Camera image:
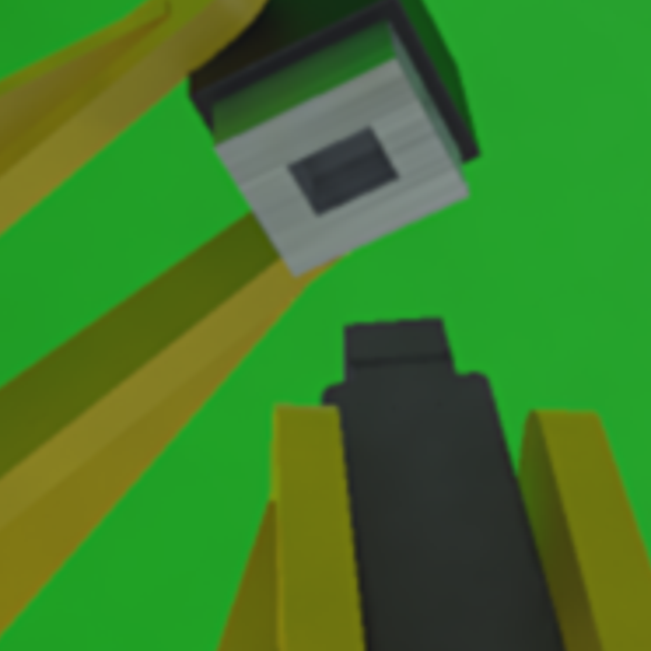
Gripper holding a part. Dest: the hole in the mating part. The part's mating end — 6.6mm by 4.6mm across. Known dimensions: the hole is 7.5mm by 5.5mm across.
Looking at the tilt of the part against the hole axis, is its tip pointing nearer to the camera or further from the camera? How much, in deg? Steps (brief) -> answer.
Tip at (392, 345)
20 mm back along its center line: (439, 555)
If it were straight, that would be at (424, 543)
The difference has a component of 14.3 px further from the camera
At about 12.8 px/mm, that's 14.3 / 12.8 = 1.1 mm
Its rear end leans asin(1.1 / 20) = 3° that way, so its tip points nearer to the camera
Final answer: nearer, 3°
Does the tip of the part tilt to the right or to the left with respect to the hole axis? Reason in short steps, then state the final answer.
Tip at (392, 345)
20 mm back along its center line: (439, 555)
If it were straight, that would be at (424, 543)
The difference has a component of 13.0 px to the right
At about 17.2 px/mm, that's 13.0 / 17.2 = 0.8 mm
Its rear end leans asin(0.8 / 20) = 2° that way, so its tip points to the left
Final answer: left
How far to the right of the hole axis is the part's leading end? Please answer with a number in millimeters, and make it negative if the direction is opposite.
1.6
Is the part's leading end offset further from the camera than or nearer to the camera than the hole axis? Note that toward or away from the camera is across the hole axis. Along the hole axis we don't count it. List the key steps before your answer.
Tip at (392, 345), hole at (343, 171)
Gap along the axis ≈ 28.6 mm
Pushed straight in, it lands at (357, 136)
Its miss has a component of 32.7 px nearer to the camera
Scale that way ≈ 11.01 px/mm
Offset = 32.7 / 11.01 = 3.0 mm
Final answer: nearer
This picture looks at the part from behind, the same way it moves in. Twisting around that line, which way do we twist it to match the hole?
Counterclockwise.
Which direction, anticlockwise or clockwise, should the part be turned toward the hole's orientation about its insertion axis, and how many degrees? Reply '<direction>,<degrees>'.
anticlockwise,26
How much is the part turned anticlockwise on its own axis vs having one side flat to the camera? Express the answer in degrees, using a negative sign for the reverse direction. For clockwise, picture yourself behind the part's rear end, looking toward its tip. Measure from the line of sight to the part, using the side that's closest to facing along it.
-11
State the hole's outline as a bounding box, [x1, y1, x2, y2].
[285, 124, 400, 217]
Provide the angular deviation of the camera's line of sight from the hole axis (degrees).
30°
